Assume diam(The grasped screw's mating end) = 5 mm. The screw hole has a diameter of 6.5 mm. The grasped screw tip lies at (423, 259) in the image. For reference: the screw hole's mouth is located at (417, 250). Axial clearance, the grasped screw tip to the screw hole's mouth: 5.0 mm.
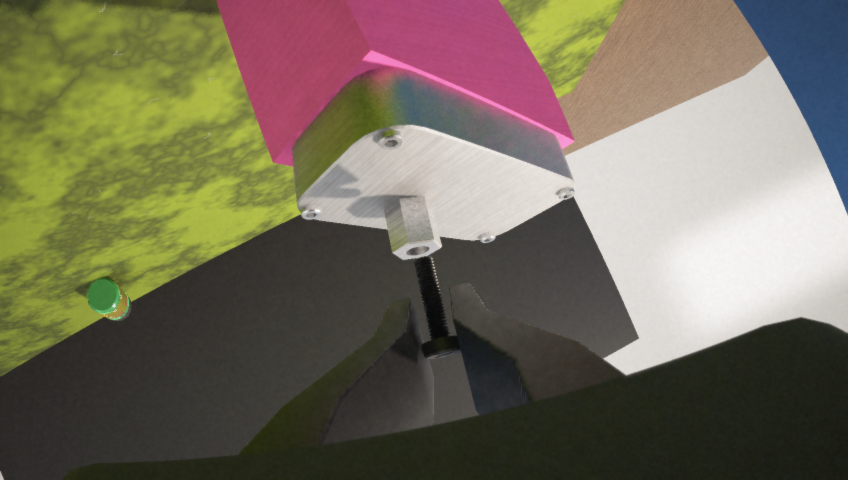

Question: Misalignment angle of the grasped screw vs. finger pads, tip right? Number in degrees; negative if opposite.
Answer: 0
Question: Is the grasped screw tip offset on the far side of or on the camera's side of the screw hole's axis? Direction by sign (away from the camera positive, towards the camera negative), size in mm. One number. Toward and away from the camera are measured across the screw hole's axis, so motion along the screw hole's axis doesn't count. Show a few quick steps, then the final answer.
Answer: Tip at (423, 259), screw hole at (417, 250)
Gap along the axis ≈ 5.0 mm
Pushed straight in, it lands at (419, 241)
Its miss has a component of 9.3 px towards the camera
Scale that way ≈ 1.32 px/mm
Offset = 9.3 / 1.32 = 7.0 mm
=> -7.0
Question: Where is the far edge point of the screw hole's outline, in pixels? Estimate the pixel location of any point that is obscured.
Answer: (418, 254)
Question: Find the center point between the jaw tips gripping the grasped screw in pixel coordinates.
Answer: (441, 333)
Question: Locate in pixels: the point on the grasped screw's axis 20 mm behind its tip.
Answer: (440, 336)
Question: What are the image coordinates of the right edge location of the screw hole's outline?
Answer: (429, 248)
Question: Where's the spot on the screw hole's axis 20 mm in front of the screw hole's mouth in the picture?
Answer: (433, 323)
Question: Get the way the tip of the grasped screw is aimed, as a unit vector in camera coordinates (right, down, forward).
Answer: [-0.20, -0.91, 0.35]
